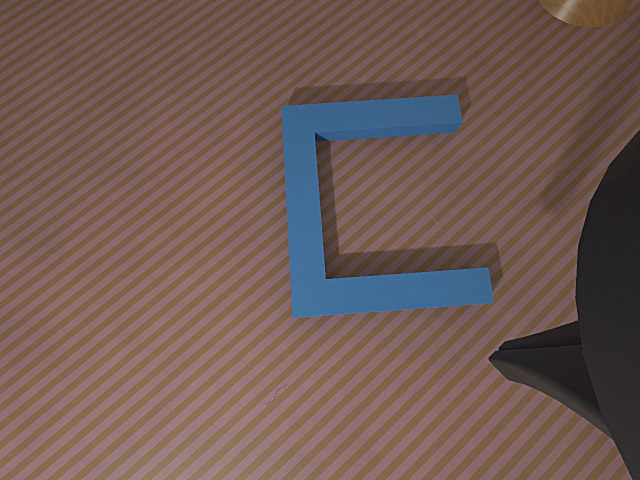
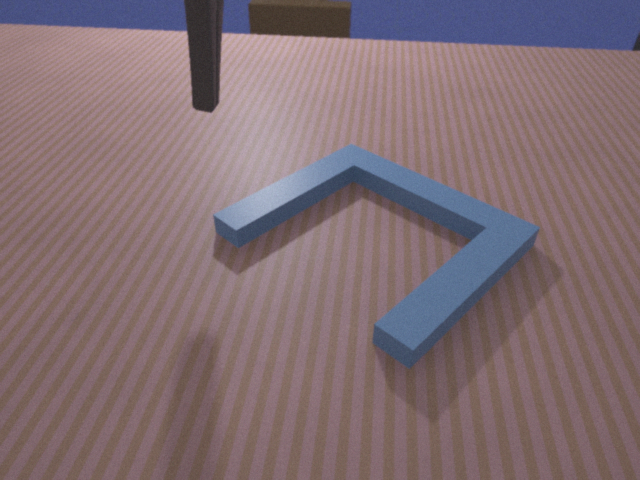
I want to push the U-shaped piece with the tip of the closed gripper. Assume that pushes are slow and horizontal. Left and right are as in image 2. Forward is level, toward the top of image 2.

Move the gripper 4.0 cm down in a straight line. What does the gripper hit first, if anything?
Nothing
